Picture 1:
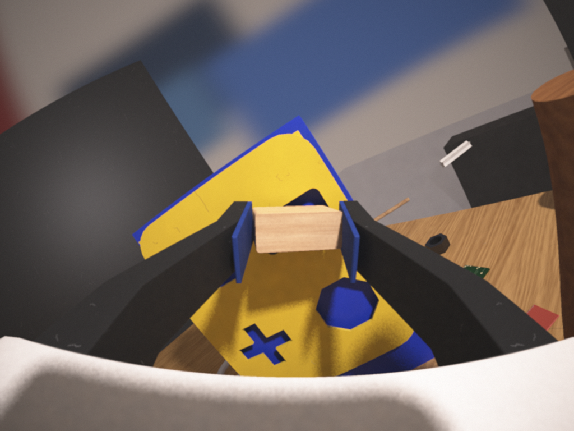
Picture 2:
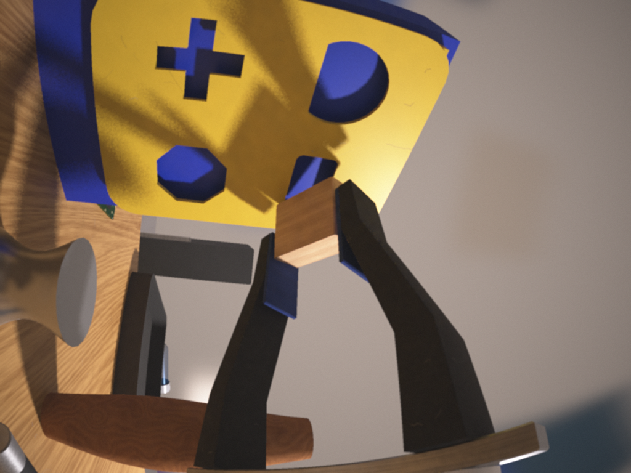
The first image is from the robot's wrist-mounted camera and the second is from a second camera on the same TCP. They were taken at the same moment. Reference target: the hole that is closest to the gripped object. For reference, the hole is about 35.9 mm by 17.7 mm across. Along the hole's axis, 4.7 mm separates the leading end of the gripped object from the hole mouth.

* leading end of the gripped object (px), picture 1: [289, 222]
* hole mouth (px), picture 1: [292, 222]
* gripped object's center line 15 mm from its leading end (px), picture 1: [295, 227]
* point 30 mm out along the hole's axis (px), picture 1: [287, 245]
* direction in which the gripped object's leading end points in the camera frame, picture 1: [-0.15, -0.12, 0.98]
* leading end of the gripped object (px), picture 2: [313, 198]
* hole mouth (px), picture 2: [308, 190]
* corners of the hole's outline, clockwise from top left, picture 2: [297, 154], [339, 161], [316, 221], [280, 216]
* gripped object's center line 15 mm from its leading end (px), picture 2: [313, 229]
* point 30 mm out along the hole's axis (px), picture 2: [314, 243]
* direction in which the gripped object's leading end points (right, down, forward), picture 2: [-0.02, -0.90, 0.44]
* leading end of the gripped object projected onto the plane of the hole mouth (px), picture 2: [312, 191]
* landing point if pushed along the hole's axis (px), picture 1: [290, 219]
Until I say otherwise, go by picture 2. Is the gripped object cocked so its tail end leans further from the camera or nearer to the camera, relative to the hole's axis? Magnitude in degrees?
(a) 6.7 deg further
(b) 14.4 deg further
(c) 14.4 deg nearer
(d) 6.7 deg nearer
b
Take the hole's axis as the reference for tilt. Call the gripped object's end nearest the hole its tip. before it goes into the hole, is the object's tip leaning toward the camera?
yes
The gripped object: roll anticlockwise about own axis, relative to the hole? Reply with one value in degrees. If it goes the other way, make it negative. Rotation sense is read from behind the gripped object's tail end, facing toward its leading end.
-32.8
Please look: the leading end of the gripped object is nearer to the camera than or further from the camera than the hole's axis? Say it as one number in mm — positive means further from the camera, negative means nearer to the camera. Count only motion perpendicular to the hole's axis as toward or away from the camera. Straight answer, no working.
0.6
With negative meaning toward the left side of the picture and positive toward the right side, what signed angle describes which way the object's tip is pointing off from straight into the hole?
+5.6°
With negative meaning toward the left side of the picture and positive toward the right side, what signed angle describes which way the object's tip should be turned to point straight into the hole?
-5.6°
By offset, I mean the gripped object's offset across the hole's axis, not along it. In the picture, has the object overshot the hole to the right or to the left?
It has overshot to the right.
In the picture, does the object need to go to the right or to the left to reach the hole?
It needs to go to the left.
